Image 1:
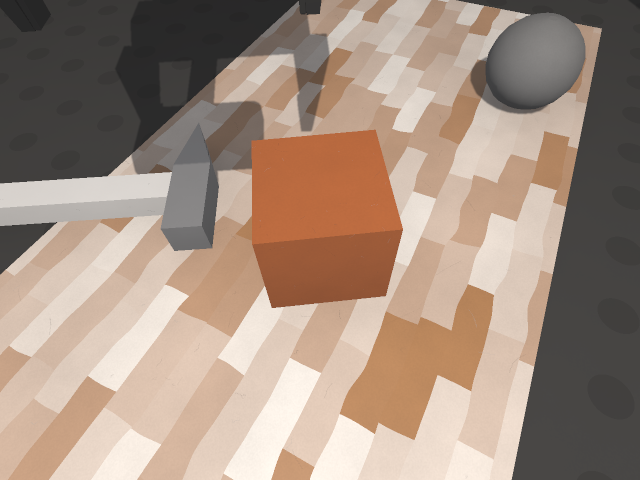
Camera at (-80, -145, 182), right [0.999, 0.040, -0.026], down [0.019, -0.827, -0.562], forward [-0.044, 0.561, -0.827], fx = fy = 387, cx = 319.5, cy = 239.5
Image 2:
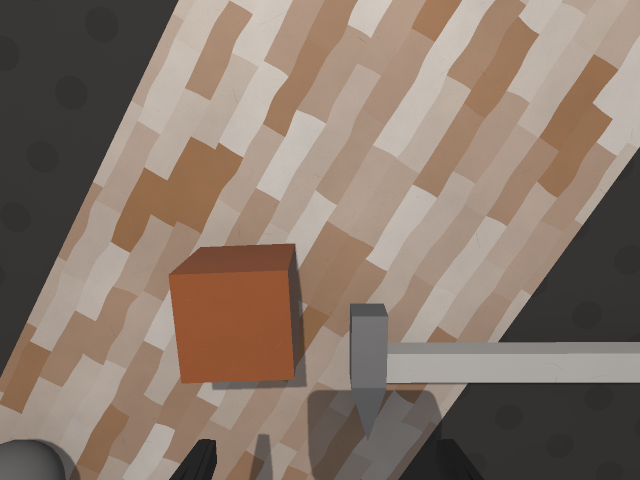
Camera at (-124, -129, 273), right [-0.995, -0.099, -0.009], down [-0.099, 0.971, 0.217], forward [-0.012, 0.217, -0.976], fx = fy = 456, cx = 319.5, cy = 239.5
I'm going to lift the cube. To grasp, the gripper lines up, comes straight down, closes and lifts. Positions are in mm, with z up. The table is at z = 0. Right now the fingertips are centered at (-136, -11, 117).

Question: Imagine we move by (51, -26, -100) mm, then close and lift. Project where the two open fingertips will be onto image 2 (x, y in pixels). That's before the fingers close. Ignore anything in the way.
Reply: (171, 291) and (316, 291)

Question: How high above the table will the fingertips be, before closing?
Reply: 18 mm

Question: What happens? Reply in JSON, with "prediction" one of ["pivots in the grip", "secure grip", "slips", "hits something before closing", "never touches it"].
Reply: {"prediction": "secure grip"}

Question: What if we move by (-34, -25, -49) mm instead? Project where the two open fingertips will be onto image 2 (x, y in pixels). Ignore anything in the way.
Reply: (312, 344) and (489, 343)

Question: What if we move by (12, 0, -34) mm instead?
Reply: (208, 399) and (393, 398)

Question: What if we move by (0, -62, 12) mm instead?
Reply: (218, 312) and (472, 311)
